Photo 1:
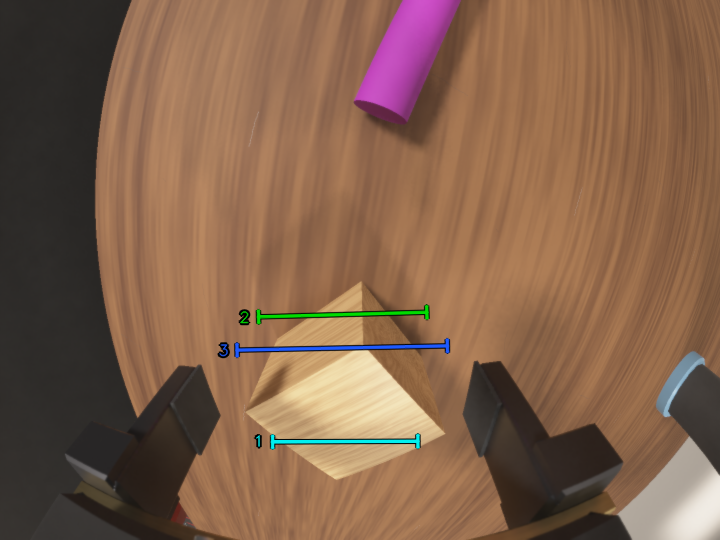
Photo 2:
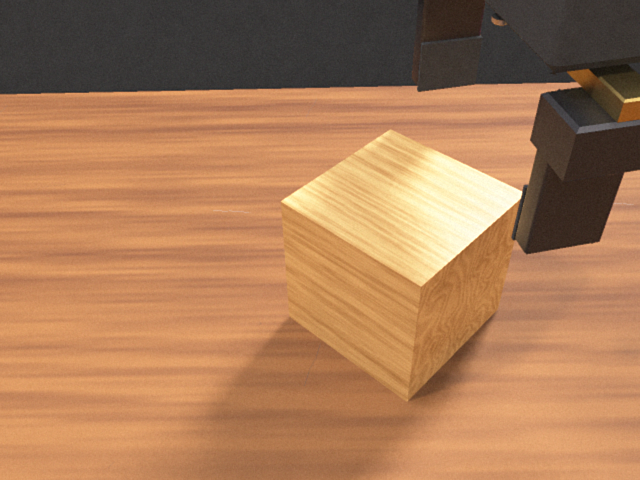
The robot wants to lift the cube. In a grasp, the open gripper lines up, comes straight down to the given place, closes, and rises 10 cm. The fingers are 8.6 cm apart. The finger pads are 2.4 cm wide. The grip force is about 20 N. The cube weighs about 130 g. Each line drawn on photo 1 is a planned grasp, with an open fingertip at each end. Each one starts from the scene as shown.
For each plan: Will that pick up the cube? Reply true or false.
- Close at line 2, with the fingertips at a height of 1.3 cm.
false
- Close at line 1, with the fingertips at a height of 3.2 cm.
false
